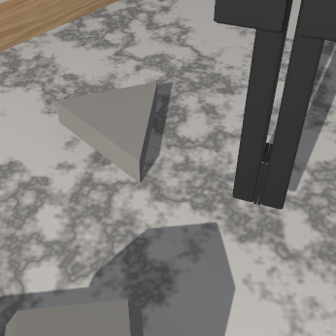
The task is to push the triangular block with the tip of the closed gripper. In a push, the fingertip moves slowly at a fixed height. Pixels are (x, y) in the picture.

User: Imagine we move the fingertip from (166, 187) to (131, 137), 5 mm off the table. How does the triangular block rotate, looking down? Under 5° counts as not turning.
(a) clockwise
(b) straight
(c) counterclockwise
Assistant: a
